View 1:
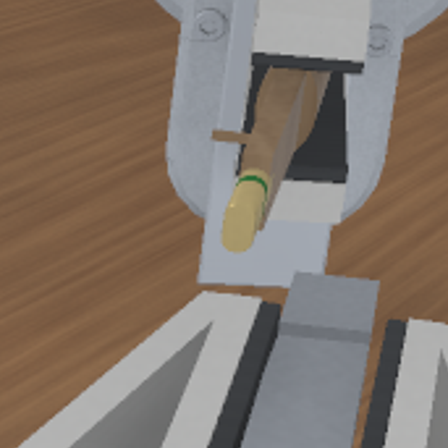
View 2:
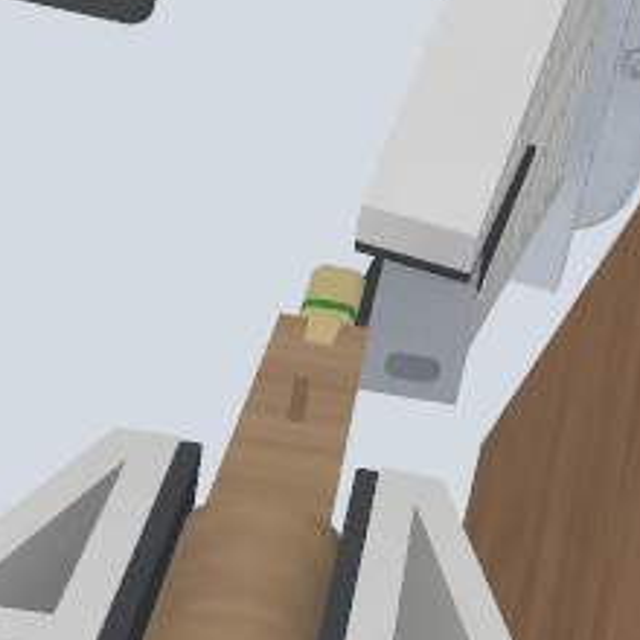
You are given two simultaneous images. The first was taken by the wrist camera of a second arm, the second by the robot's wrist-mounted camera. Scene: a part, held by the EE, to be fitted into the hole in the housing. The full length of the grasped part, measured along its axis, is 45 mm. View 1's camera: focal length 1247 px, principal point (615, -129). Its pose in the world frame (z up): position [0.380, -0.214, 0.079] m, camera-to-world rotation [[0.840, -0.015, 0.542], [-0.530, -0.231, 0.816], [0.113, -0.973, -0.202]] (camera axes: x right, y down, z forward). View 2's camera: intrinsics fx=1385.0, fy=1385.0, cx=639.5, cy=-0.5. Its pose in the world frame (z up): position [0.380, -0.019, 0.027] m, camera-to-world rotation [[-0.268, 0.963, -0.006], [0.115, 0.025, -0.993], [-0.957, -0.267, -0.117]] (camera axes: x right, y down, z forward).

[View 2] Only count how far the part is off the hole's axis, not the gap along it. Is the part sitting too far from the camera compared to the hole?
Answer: No
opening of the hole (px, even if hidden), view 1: (330, 324)
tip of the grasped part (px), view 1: (238, 228)
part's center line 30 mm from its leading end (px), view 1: (294, 87)
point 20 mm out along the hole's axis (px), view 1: (357, 209)
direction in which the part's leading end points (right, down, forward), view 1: [0.11, 0.19, -0.98]
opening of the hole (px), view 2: (412, 367)
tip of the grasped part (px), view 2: (338, 278)
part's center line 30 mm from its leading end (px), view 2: (242, 606)
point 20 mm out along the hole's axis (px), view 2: (372, 574)
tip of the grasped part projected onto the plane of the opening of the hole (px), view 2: (339, 277)
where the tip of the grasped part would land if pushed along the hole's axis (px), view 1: (237, 229)
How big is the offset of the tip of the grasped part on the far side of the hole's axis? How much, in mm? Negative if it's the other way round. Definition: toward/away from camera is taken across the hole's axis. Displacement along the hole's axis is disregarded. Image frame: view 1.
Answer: -5.6
